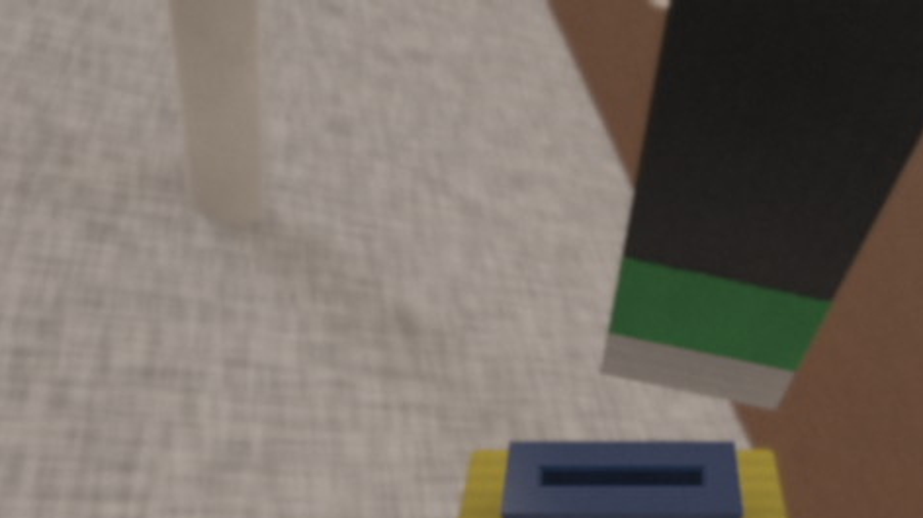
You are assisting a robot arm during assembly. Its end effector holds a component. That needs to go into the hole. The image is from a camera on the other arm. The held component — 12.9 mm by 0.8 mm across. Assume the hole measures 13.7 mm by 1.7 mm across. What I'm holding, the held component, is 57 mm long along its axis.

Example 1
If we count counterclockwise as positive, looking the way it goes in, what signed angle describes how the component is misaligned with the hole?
-7°
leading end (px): (688, 387)
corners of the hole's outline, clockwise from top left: (541, 467), (702, 467), (703, 483), (539, 483)
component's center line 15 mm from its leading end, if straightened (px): (710, 183)
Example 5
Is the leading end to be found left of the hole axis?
no
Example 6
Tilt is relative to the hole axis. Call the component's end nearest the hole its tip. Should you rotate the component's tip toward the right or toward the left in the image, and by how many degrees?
Toward the right, 9°
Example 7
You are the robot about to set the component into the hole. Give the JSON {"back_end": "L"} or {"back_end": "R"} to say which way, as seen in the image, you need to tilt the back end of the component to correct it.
{"back_end": "L"}
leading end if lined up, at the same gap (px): (621, 383)
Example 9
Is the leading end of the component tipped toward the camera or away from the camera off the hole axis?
away
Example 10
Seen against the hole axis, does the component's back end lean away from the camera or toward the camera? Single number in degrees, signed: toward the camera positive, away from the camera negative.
5
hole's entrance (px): (621, 475)
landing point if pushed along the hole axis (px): (678, 480)
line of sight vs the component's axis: 43°
